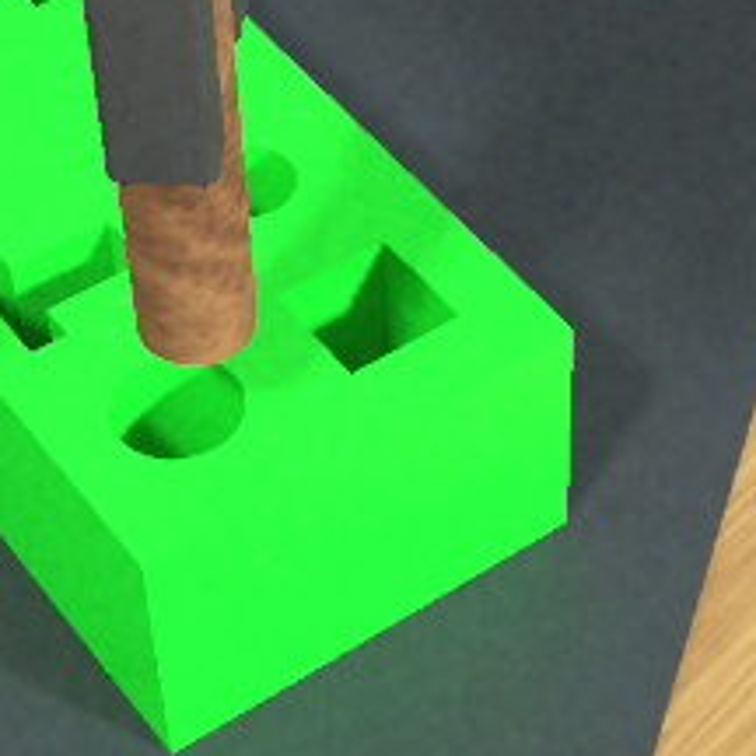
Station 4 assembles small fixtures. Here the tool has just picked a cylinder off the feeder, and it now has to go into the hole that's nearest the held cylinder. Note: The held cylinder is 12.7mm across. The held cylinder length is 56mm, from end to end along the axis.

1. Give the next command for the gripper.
Shift the cylinder 3.2 mm left and 2.5 mm to the far side. Then push it straight in.
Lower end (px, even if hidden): (198, 328)
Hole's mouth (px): (177, 406)
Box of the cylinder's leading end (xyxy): [148, 292, 247, 365]
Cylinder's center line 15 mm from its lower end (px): (186, 226)
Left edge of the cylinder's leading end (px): (148, 334)
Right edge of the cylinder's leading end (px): (247, 322)
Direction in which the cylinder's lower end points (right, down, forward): [0.01, 0.68, 0.73]
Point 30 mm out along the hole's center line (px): (150, 210)
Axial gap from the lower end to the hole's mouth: 14.6 mm
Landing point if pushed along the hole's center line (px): (209, 420)
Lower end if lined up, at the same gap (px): (164, 314)
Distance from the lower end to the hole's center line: 4.1 mm
